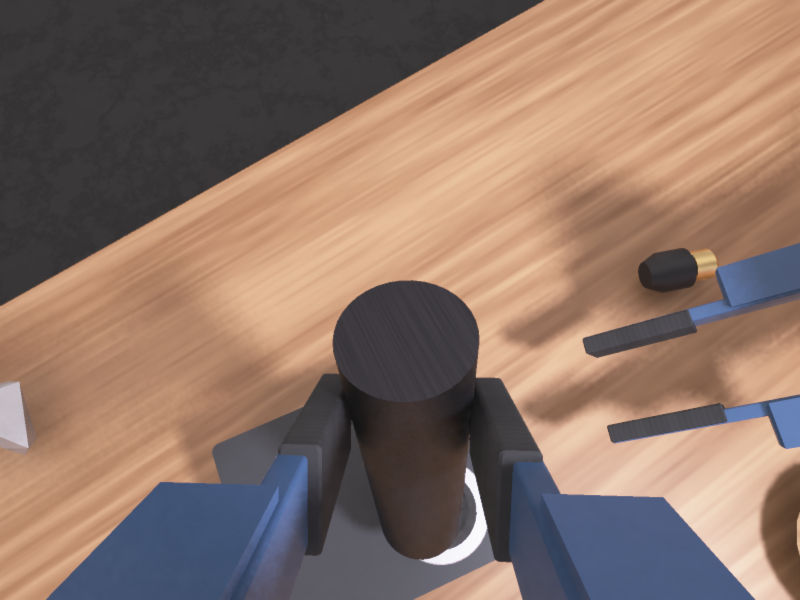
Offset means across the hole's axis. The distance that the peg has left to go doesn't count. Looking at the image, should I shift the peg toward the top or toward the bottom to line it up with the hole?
Shift it toward the top of the image.
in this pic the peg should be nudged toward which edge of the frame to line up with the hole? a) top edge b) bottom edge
a
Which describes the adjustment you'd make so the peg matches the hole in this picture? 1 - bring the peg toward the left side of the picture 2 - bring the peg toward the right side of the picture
2
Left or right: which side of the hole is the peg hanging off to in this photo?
left
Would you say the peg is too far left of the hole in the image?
Yes
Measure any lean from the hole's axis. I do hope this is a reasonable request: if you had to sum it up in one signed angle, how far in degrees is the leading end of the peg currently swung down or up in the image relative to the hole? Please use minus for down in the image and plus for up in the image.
-18°
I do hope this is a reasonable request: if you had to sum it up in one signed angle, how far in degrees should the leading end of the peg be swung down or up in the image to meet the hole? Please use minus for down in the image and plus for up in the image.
+18°
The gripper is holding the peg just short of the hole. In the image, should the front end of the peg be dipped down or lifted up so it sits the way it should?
up
